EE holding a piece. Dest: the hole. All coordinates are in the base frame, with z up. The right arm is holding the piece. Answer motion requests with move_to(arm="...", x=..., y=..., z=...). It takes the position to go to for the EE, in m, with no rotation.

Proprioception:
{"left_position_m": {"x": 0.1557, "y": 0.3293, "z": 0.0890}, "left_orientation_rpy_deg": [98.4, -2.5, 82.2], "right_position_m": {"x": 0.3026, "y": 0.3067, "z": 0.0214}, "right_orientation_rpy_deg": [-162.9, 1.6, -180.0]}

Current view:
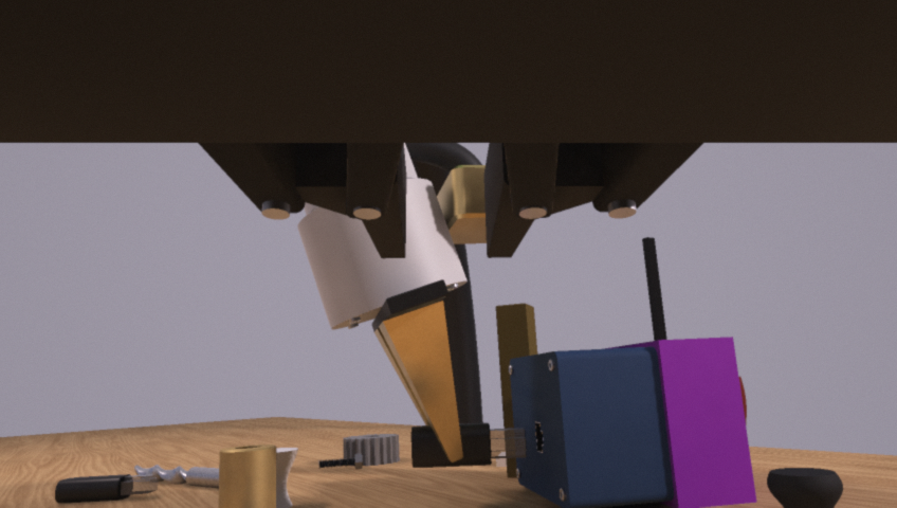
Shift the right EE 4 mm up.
move_to(arm="right", x=0.3026, y=0.3067, z=0.0254)
